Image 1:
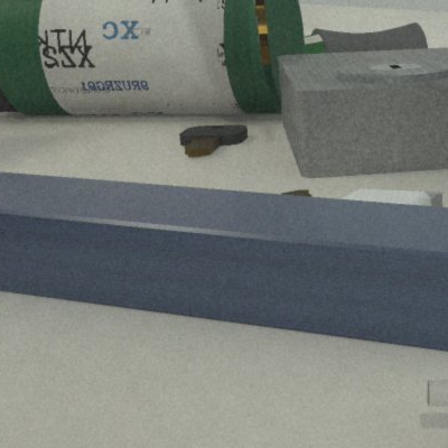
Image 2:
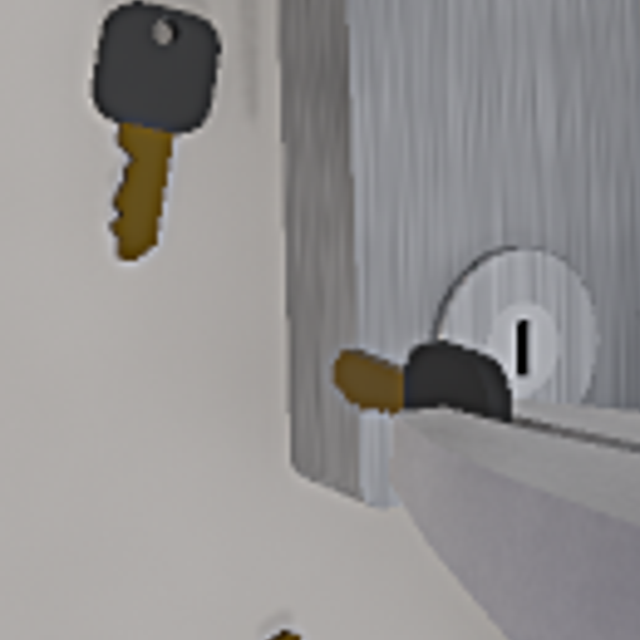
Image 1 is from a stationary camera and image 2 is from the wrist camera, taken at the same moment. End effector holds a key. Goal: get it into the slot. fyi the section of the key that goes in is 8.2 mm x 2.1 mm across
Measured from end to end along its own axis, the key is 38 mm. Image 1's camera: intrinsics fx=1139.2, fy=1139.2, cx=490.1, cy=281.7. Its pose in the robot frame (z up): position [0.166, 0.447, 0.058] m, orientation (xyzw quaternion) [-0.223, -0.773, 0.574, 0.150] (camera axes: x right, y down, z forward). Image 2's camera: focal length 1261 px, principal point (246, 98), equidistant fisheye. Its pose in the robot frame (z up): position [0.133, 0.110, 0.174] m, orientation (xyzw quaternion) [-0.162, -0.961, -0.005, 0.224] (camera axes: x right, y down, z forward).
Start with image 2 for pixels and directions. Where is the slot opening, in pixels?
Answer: (522, 348)
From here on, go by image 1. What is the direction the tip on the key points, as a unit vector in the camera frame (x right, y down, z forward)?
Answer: [0.03, 0.93, 0.37]
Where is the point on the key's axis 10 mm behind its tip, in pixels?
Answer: (261, 23)
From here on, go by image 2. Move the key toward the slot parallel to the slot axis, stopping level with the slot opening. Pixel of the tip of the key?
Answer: (329, 371)
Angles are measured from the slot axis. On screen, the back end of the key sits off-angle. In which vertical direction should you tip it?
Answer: Up
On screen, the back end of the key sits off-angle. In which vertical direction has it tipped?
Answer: Down
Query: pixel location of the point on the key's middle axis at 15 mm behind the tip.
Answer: (395, 398)
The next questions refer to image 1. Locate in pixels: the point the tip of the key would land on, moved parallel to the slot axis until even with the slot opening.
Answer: (266, 73)
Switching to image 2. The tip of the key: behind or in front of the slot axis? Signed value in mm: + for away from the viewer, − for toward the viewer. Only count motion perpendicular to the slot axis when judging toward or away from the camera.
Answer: -32.3
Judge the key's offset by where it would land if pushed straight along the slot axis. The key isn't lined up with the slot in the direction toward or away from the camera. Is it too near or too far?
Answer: Too near
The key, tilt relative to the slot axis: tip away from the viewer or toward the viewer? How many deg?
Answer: 0°
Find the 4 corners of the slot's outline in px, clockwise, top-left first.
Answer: (515, 321), (529, 319), (529, 375), (516, 378)
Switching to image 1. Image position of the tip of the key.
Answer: (265, 63)
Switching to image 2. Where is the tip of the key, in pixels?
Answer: (339, 374)
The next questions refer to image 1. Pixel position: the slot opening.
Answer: (395, 66)
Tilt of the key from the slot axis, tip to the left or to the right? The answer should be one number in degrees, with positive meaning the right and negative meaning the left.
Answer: 1
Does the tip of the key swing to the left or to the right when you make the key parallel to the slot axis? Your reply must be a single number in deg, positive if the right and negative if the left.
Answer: -1
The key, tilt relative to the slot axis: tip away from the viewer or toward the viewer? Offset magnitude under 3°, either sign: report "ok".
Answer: Away
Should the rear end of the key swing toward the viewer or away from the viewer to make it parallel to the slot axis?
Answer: Away
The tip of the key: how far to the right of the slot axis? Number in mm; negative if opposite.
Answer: -33.4
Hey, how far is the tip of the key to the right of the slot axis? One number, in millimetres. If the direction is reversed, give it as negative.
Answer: -33.4
